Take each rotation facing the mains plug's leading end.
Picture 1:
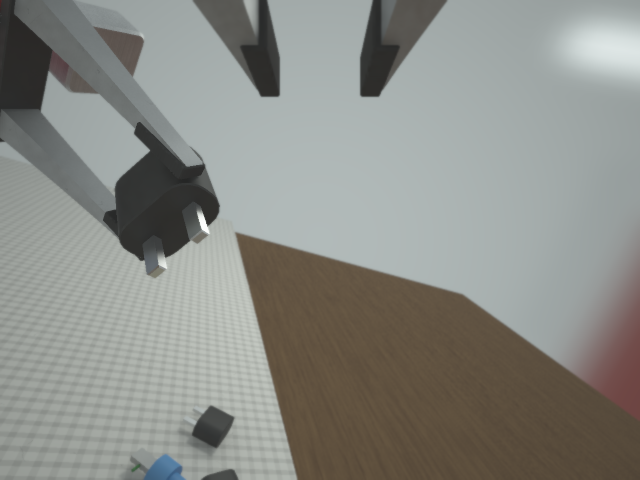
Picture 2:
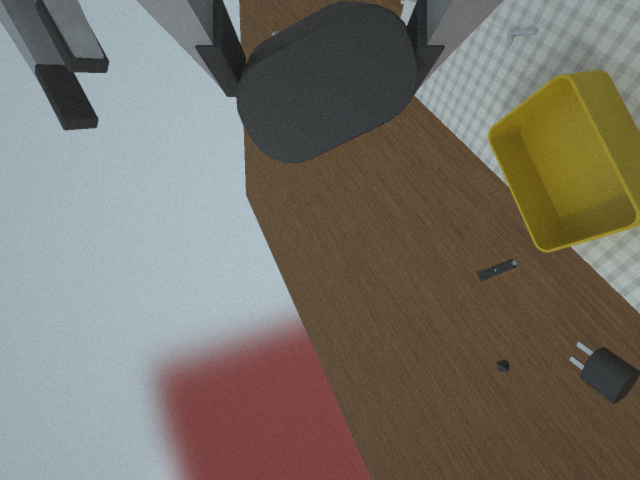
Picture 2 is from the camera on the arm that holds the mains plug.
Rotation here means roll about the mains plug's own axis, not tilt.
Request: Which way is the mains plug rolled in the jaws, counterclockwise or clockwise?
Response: Clockwise
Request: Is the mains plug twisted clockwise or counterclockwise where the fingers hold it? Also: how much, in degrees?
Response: 25 degrees clockwise
